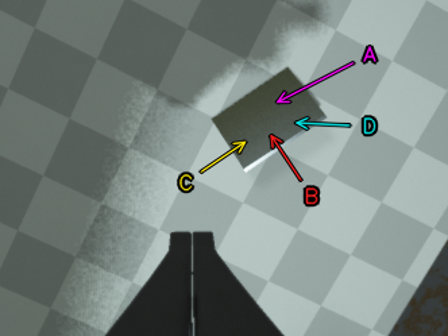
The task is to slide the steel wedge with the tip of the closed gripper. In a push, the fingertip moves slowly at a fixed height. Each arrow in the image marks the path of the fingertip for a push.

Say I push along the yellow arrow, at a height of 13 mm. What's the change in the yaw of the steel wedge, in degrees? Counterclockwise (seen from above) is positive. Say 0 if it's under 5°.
0
